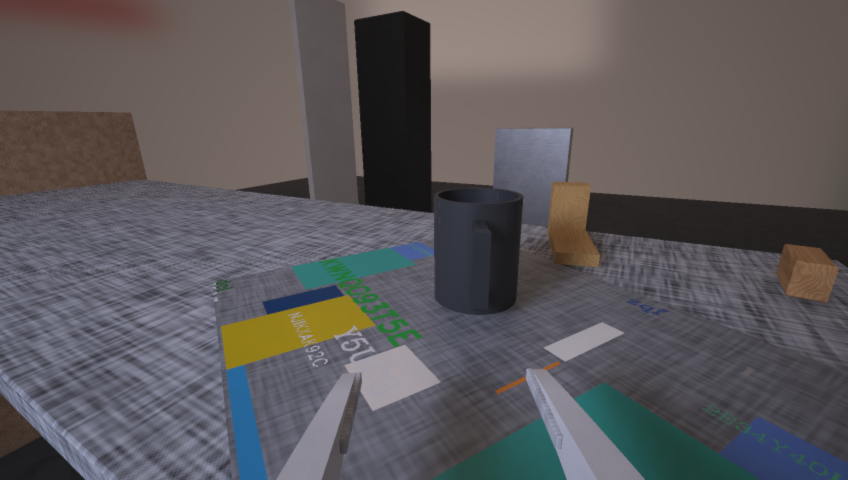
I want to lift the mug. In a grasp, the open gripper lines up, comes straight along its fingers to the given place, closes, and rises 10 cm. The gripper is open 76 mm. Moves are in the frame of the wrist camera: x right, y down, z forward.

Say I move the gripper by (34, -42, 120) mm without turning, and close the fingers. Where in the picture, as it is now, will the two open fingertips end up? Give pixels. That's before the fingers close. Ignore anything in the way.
(430, 267) and (526, 265)

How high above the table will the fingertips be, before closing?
44 mm

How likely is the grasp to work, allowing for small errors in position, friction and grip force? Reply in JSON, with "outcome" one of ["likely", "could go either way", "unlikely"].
{"outcome": "likely"}
